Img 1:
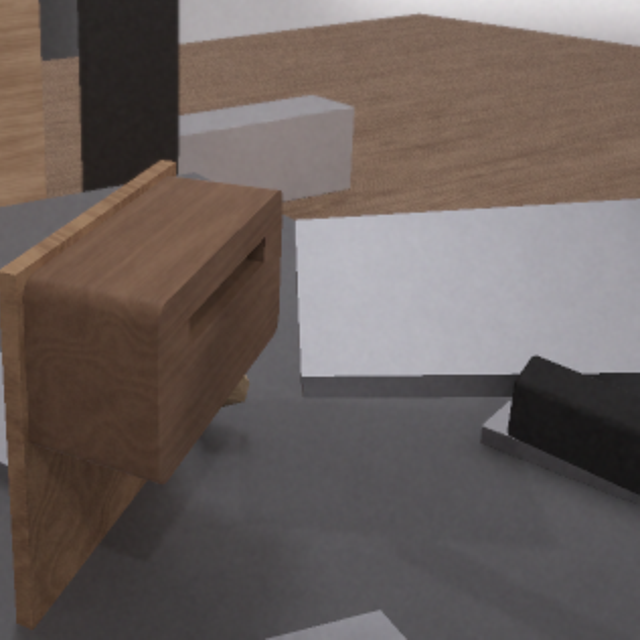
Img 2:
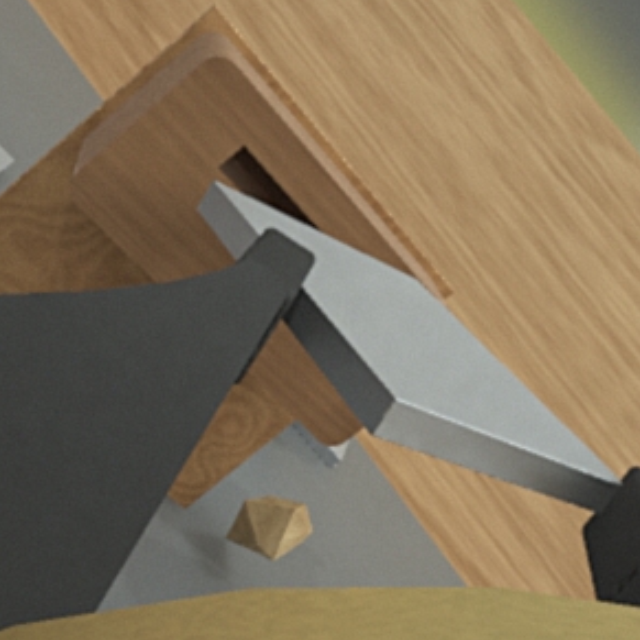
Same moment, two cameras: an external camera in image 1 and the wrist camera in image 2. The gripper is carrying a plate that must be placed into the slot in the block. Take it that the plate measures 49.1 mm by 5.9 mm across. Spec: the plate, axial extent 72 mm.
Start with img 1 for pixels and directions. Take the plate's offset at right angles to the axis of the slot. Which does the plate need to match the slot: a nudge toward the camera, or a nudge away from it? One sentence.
It needs a nudge away from the camera.
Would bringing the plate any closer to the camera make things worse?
Yes
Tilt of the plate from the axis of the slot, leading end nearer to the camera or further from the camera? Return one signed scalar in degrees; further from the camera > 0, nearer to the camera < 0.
-11
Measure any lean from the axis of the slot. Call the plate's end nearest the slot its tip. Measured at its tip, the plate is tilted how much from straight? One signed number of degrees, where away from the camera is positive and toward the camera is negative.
-11°
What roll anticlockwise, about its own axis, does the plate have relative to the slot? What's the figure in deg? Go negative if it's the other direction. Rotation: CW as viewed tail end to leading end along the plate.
18
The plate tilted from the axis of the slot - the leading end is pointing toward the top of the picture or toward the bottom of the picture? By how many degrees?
down, 13°
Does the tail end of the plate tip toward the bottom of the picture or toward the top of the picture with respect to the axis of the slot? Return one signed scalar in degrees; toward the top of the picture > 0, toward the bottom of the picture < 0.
13
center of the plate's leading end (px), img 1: (298, 301)
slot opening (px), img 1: (230, 287)
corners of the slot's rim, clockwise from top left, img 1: (265, 236), (264, 262), (189, 347), (189, 317)
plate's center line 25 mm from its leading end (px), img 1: (425, 296)
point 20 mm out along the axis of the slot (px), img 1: (320, 304)
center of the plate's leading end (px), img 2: (314, 246)
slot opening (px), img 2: (314, 248)
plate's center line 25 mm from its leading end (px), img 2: (370, 307)
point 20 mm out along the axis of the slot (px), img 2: (326, 283)
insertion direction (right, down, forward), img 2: [-0.21, -0.45, 0.87]
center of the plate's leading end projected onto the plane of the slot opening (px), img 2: (304, 219)
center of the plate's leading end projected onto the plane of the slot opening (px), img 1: (221, 286)
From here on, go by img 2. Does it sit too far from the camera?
No.
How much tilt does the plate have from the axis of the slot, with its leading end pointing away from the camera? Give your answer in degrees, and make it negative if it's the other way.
-12
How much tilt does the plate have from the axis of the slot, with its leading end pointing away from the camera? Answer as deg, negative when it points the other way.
-12
